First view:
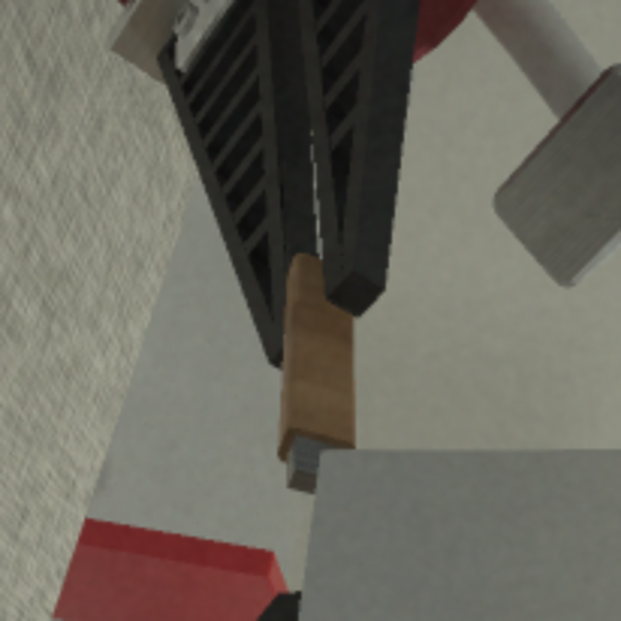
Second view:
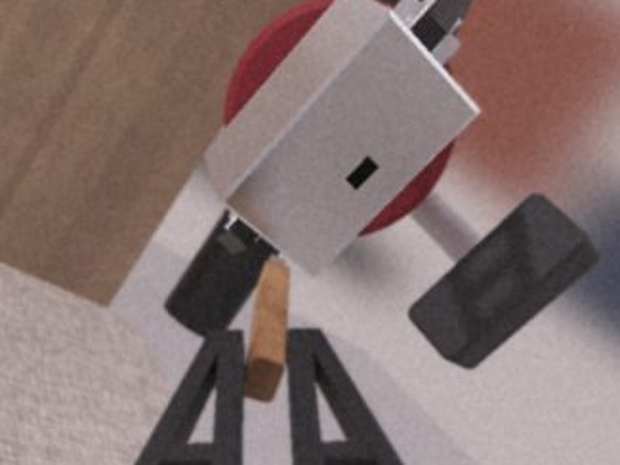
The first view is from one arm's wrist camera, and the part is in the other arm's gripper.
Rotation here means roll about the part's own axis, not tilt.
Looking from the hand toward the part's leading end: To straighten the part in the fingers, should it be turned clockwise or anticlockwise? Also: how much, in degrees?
anticlockwise, 18°
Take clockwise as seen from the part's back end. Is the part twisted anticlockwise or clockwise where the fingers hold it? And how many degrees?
clockwise, 18°
